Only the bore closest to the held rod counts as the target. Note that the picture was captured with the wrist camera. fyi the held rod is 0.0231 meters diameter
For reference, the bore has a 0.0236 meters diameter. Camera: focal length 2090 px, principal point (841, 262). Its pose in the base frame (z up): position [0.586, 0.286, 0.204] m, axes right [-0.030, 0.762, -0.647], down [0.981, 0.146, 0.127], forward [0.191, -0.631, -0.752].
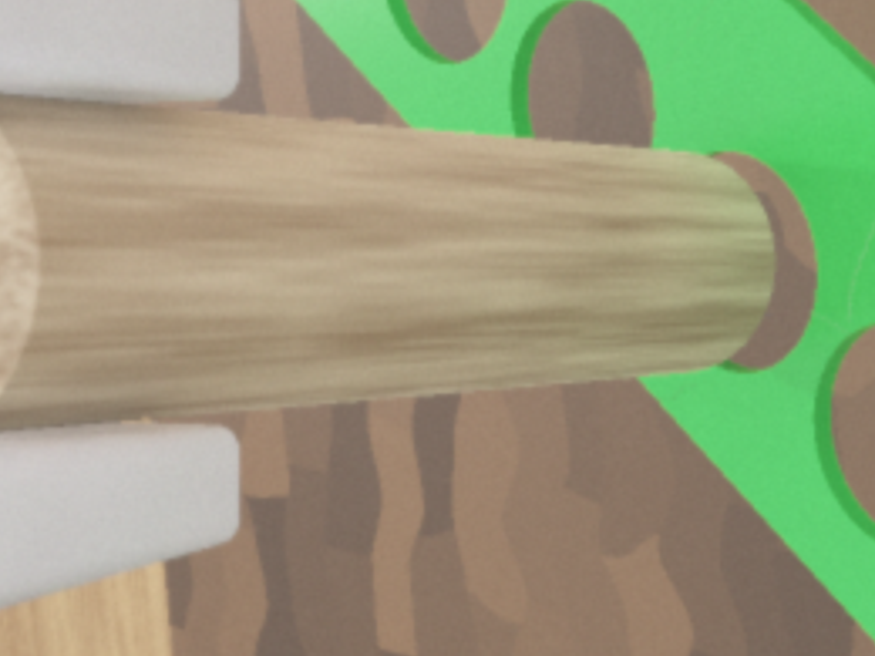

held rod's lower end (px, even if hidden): (690, 262)
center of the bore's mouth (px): (732, 262)
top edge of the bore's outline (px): (712, 152)
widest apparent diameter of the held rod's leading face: 180 px
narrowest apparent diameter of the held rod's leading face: 152 px
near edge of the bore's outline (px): (815, 247)
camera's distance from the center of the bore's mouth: 22.0 cm
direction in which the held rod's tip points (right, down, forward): [0.48, 0.00, 0.88]
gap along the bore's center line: 2 mm
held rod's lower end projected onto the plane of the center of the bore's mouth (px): (706, 259)
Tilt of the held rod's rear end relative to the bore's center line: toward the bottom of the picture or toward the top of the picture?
up
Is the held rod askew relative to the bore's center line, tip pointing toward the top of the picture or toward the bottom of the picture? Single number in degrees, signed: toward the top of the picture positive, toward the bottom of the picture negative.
-5
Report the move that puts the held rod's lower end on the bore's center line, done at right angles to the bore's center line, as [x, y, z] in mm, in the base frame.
[-0.2, 3.8, 0.0]
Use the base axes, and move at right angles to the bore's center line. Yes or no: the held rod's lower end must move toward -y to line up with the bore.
no
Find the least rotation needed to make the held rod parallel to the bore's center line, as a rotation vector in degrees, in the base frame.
[11, 9, 0]
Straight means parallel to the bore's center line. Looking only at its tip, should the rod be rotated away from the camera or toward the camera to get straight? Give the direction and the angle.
Toward the camera, 13°
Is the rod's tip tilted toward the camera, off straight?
No.
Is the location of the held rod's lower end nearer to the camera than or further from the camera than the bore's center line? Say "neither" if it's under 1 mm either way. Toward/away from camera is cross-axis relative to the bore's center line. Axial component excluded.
further
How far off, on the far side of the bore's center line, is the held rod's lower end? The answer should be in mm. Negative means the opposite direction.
4
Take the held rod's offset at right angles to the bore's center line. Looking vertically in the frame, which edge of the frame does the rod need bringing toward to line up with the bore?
The bottom edge
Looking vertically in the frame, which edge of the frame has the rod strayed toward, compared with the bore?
The top edge
